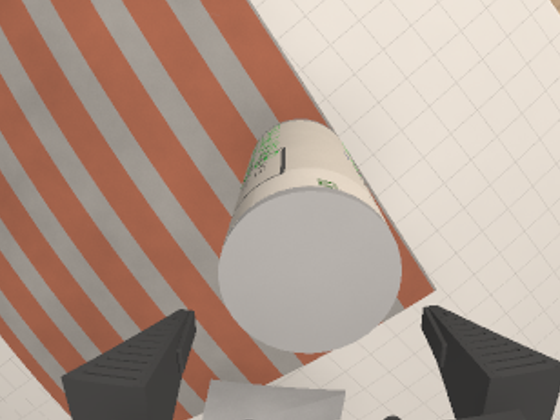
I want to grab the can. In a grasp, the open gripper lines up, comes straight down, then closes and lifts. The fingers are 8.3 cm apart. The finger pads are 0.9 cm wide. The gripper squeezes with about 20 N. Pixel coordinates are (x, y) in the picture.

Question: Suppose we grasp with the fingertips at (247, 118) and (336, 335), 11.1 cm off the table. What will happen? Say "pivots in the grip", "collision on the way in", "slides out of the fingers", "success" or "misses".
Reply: success
